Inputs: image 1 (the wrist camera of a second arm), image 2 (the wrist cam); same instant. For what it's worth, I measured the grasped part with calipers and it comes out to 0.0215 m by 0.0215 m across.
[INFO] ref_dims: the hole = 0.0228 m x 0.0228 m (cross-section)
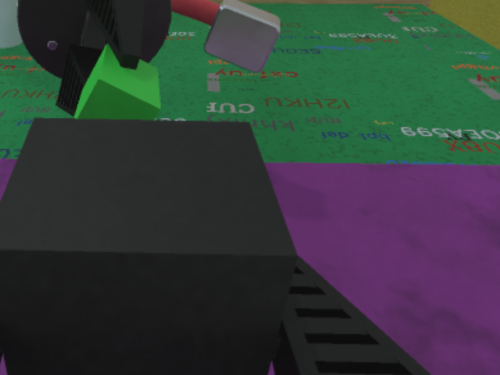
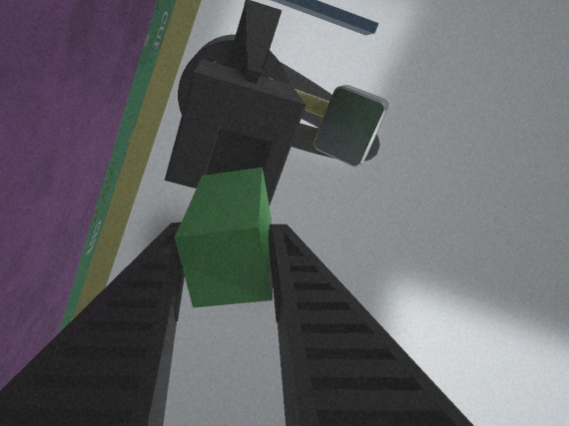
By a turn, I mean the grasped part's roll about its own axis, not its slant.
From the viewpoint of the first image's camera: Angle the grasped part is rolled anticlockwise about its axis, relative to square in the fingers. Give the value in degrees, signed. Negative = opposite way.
-12.2
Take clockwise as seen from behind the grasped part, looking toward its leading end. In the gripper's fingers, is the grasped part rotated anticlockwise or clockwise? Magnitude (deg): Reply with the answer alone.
12.2 degrees anticlockwise
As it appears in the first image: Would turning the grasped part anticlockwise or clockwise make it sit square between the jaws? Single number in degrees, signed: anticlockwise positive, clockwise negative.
12.2
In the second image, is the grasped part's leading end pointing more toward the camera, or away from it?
Away
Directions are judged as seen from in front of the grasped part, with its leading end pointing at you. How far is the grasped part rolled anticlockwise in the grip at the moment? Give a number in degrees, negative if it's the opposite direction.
-12.2
